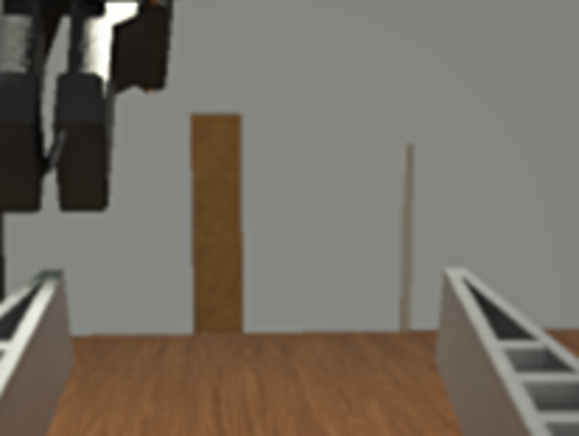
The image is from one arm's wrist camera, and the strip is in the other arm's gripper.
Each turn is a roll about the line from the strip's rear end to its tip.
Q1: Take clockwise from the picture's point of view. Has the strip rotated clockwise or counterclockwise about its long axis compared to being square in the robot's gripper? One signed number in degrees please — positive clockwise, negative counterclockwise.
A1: 18
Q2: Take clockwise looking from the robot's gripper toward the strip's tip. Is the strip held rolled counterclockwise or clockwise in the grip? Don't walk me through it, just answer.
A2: Counterclockwise
